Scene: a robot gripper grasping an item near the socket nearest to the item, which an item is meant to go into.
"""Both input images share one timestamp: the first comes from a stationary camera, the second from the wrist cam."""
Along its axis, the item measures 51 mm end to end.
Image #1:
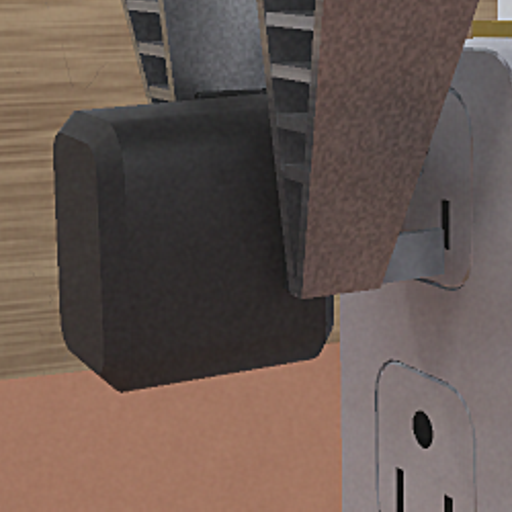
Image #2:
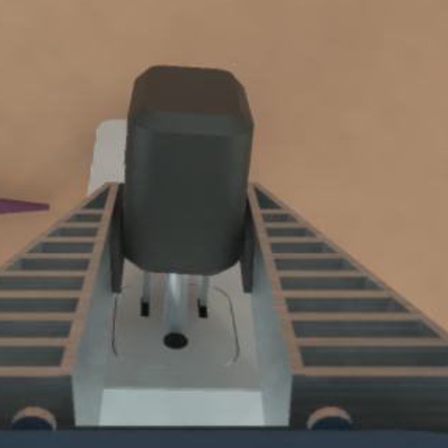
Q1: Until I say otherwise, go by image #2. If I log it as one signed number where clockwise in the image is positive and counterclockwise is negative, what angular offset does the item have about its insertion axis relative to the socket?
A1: 3°

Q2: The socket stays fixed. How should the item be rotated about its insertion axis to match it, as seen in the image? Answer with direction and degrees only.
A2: counterclockwise 3 degrees

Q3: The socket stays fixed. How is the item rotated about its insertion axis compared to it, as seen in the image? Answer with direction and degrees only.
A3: clockwise 3 degrees

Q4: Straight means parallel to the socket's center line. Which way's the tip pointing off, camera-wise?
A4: Toward the camera.

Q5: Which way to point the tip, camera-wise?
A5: Away from the camera.

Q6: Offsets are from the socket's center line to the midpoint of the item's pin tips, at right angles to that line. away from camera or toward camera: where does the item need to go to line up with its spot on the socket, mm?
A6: toward camera, 3 mm
